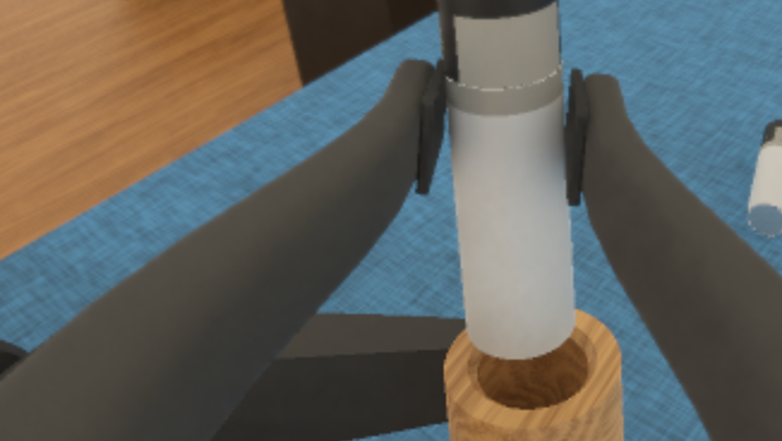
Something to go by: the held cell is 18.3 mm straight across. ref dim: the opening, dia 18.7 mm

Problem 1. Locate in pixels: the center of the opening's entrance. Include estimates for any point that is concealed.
[532, 360]
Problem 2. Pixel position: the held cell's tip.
[521, 323]
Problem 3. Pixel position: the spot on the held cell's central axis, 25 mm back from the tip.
[511, 191]
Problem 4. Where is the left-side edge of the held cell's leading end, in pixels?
[466, 328]
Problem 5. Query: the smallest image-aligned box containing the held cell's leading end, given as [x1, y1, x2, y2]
[466, 288, 575, 361]
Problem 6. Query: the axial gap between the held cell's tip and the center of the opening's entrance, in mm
5.5 mm
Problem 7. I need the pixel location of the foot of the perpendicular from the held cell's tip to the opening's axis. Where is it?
[530, 332]
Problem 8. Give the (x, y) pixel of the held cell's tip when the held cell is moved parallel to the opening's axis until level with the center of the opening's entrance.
[523, 350]
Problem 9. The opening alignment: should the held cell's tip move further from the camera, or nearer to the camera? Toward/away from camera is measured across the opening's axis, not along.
Nearer
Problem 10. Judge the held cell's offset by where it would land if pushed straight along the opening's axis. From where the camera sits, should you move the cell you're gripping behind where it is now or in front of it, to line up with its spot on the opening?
In front
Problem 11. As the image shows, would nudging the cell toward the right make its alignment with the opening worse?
No
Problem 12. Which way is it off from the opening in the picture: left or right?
Left
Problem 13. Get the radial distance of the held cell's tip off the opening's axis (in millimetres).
2.9 mm
